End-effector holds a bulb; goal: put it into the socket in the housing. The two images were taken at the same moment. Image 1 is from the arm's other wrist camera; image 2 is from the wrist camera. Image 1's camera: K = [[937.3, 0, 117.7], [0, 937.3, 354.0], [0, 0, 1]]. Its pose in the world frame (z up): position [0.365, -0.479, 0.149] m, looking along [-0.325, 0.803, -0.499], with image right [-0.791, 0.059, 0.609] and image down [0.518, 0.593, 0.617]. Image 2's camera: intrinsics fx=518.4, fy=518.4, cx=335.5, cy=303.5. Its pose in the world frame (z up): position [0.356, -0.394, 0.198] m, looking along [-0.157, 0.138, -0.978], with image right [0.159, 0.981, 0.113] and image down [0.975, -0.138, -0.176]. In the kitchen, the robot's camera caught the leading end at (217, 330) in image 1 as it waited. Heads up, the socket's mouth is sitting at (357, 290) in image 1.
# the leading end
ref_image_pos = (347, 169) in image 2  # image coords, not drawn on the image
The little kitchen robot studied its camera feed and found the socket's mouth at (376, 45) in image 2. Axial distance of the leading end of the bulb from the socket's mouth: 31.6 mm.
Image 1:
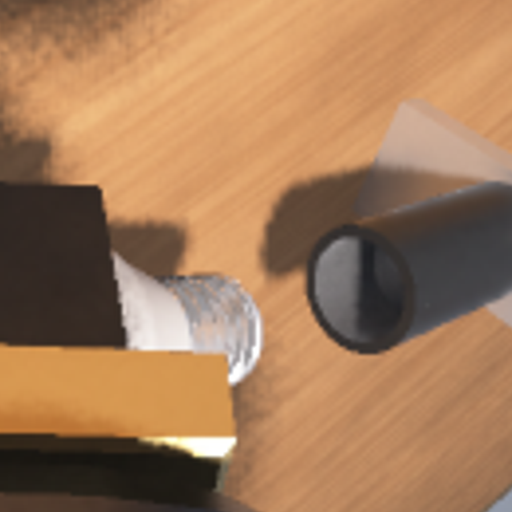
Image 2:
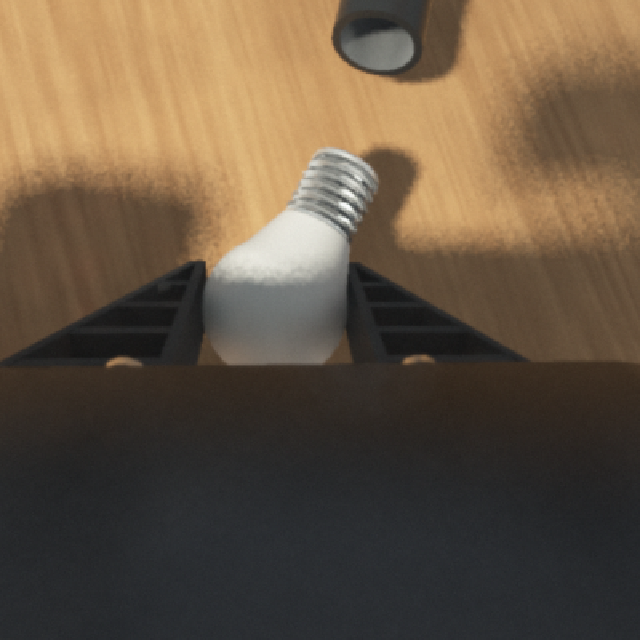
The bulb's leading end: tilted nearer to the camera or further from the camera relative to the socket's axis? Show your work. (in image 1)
If it were straight, the bulb would be seen about 48° from end-on
It's seen about 37° from end-on
Its tail end leans 48 - 37 = 11° nearer to the camera, so its leading end points further from the camera
So: further

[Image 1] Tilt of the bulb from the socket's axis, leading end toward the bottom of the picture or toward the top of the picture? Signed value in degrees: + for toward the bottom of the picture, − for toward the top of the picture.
8
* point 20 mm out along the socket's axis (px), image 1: (277, 321)
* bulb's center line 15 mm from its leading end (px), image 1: (149, 339)
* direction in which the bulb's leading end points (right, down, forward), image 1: [0.68, -0.09, 0.73]
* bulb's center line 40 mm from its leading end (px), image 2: (267, 324)
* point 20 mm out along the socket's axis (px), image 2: (360, 120)
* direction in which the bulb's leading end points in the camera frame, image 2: [0.43, -0.88, 0.21]
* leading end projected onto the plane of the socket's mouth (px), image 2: (372, 50)
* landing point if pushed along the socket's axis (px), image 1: (350, 281)

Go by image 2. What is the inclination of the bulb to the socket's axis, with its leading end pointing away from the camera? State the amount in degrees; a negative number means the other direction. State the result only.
1

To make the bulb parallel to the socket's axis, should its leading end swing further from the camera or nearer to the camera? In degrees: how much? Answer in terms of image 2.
nearer, 1 degree
